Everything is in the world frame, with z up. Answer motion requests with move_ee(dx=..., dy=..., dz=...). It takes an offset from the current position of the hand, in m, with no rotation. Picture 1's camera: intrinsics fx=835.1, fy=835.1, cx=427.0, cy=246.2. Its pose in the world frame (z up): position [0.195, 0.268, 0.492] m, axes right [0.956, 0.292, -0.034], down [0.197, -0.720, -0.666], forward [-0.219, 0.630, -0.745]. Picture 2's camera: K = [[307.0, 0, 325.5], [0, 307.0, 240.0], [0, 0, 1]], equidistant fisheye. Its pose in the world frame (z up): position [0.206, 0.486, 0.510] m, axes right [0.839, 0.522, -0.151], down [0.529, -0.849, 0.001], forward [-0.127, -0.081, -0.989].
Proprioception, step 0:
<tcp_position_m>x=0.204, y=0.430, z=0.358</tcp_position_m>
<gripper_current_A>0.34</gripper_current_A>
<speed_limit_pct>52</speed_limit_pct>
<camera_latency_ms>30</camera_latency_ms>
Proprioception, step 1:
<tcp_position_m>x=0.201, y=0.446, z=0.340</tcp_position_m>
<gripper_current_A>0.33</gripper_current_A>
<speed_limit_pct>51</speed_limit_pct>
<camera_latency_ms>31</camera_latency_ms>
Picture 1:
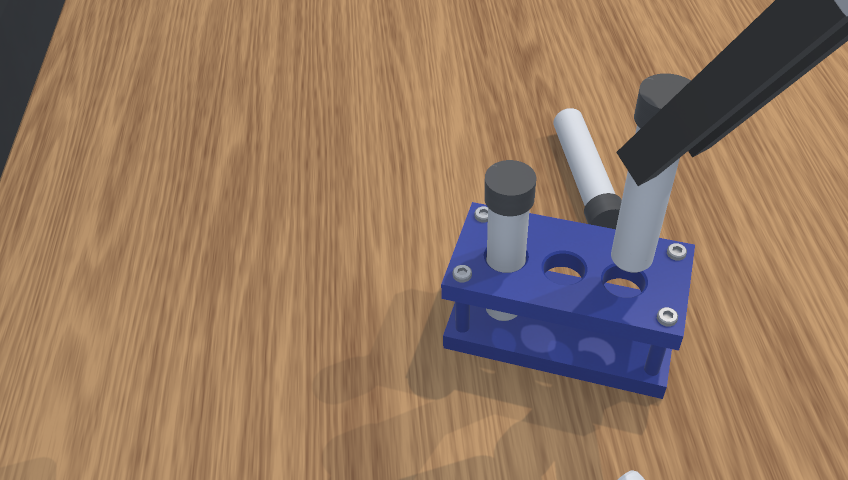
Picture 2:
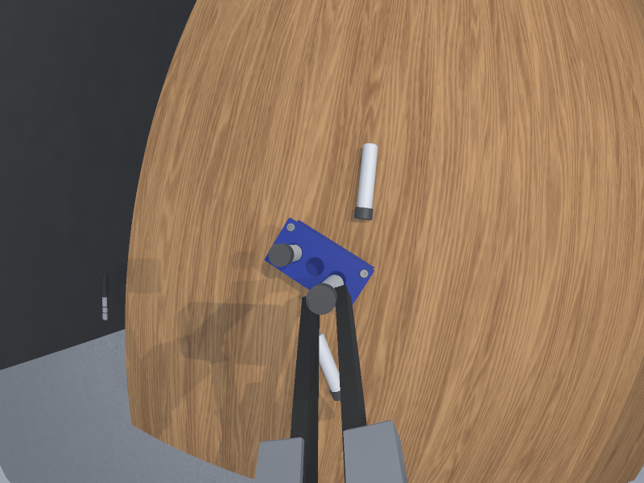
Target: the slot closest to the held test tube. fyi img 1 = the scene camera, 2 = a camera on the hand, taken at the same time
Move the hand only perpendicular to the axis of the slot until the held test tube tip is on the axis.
move_ee(dx=-0.001, dy=0.000, dz=0.000)
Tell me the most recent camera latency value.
31 ms
